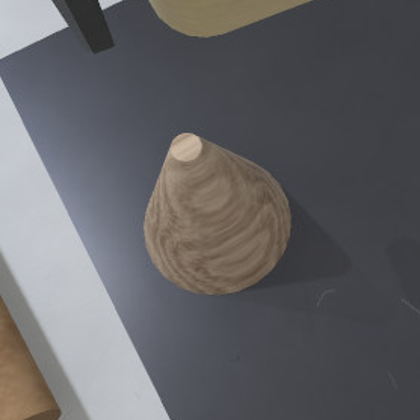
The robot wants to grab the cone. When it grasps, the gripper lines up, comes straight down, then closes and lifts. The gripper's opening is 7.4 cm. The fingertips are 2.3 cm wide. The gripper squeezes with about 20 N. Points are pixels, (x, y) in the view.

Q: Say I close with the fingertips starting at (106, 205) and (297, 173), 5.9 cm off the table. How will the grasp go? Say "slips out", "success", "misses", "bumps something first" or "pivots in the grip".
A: success
